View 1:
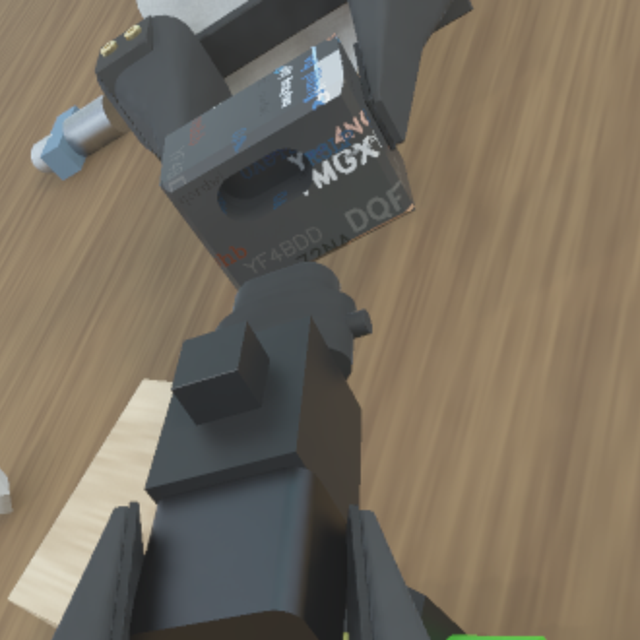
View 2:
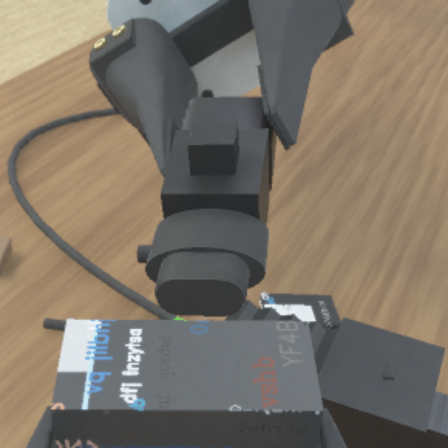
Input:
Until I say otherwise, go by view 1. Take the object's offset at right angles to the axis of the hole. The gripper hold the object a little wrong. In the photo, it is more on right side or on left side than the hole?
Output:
Right side
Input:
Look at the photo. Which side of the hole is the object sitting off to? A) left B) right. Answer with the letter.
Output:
B
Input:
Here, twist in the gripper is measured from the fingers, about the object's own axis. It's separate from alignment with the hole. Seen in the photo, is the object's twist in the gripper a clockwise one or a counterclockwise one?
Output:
It's a counterclockwise twist.
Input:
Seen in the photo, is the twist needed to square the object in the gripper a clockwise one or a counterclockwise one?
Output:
It's a clockwise twist.
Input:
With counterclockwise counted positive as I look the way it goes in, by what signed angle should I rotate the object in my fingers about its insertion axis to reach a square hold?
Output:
-27°
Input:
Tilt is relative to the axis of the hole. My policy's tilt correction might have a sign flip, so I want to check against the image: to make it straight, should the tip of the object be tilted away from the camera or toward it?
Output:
The tip should be tilted away from the camera.
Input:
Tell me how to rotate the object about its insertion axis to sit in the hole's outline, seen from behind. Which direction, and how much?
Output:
Counterclockwise, 5 degrees
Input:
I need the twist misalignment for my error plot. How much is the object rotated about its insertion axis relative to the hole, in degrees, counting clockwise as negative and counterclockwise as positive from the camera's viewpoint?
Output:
-5°
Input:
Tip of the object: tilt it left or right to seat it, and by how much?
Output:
Left by 7°
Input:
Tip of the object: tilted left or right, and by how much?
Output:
Right by 7°
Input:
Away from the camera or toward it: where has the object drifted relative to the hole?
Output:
Away from it
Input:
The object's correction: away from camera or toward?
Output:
Toward the camera.
